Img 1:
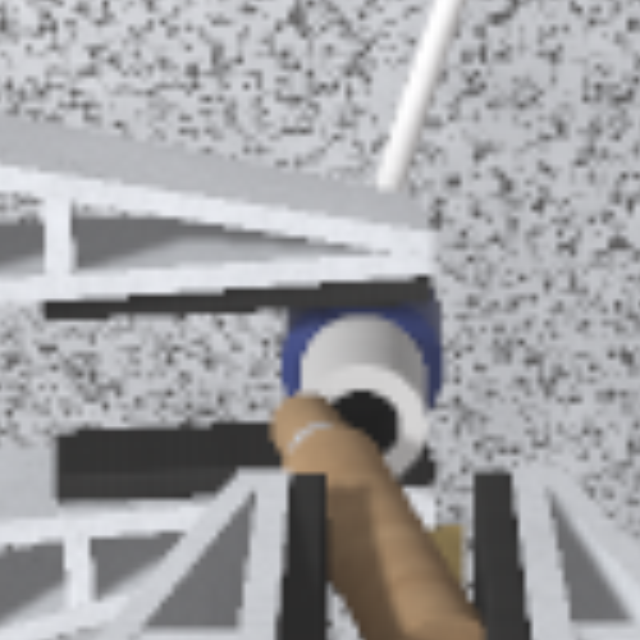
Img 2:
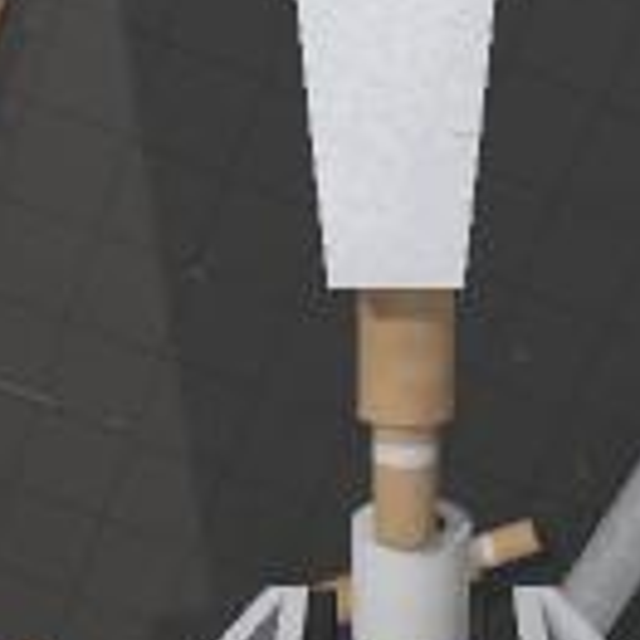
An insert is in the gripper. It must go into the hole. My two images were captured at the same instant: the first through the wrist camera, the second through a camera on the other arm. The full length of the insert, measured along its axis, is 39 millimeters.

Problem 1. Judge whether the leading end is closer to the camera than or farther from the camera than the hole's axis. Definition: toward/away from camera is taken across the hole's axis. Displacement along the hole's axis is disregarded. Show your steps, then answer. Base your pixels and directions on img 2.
Img 2: leading end at (404, 539), hole at (411, 522)
Img 1: leading end at (303, 423), hole at (361, 426)
Let g be the gap along the axis, d the offset away from img 2's camera, and s the offset to the right in img 2
s ≈ -0.5 mm
In img 2 it looks -1.3 mm out along the axis: 0.89 g + 0.45 d = -1.3
In img 1 it looks -4.2 mm across the axis (right is positive): 1.0 d + 0.02 s = -4.2
Solving: g = 0.7 mm, d = -4.2 mm
So: closer
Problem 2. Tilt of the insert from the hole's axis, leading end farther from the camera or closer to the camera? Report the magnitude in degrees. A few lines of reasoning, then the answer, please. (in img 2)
If it were straight, the insert would be seen about 63° from end-on
It's seen about 77° from end-on
Its rear end leans 77 - 63 = 14° farther from the camera, so its leading end points closer to the camera
So: closer, 14 degrees
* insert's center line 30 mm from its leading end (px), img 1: (405, 601)
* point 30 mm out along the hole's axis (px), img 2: (412, 148)
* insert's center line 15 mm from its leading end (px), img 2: (405, 344)
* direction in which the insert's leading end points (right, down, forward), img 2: [-0.01, 0.97, 0.24]
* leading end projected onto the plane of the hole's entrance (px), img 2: (404, 547)
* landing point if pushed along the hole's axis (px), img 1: (303, 419)
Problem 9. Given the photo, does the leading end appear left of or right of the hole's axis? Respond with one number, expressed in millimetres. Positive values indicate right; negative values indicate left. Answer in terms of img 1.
-4.2
